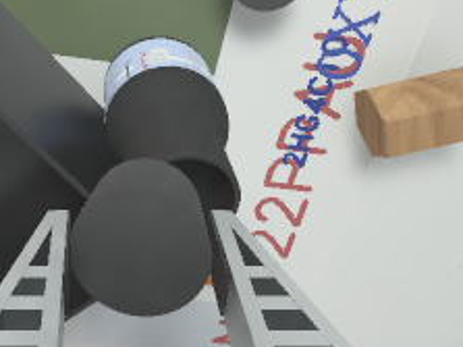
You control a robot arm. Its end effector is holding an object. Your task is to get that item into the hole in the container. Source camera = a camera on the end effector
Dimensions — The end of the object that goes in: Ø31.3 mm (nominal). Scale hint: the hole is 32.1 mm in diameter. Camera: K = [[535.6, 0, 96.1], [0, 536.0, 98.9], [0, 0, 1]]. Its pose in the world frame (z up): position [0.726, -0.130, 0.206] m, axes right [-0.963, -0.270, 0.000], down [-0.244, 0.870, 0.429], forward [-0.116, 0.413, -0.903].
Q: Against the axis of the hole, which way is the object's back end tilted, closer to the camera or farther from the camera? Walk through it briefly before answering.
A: Leading end at x=145, y=209
20 mm back along its center line: x=140, y=246
If it were straight, that would be at x=152, y=260
The difference has a component of 13.9 px closer to the camera
At about 3.29 px/mm, that's 13.9 / 3.29 = 4.2 mm
Its back end leans asin(4.2 / 20) = 12° that way, so its leading end points farther from the camera
Final answer: Closer

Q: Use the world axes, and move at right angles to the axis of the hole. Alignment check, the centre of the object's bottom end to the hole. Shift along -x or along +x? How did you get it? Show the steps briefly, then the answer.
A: Move right ≈ 11.9 mm, along [-0.88, -0.47, 0.00]
Move farther from the camera ≈ 17.7 mm, along [-0.47, 0.88, 0.00]
x: 11.9 × -0.88 + 17.7 × -0.47 = -18.8 mm
Final answer: -x

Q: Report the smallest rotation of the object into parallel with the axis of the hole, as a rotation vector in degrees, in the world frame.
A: [-8, -11, 0]

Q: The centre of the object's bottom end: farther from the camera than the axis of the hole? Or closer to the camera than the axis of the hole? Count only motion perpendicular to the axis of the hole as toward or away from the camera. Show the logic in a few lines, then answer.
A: Leading end at x=145, y=209, hole at x=185, y=201
Gap along the axis ≈ 23.7 mm
Pushed straight in, it lands at x=139, y=162
Its miss has a component of 46.5 px closer to the camera
Scale that way ≈ 2.62 px/mm
Offset = 46.5 / 2.62 = 17.7 mm
Final answer: Closer

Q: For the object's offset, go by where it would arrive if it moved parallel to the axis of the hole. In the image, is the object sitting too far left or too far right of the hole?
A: Left

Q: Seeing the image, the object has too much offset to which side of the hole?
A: The left

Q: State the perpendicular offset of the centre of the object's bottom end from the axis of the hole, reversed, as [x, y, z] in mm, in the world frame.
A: [-18.8, 10.1, 0.0]

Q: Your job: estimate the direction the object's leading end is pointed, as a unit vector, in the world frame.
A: [-0.20, 0.13, -0.97]
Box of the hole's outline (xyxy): [136, 159, 235, 240]
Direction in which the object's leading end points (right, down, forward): [0.15, -0.25, 0.96]
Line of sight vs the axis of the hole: 37°
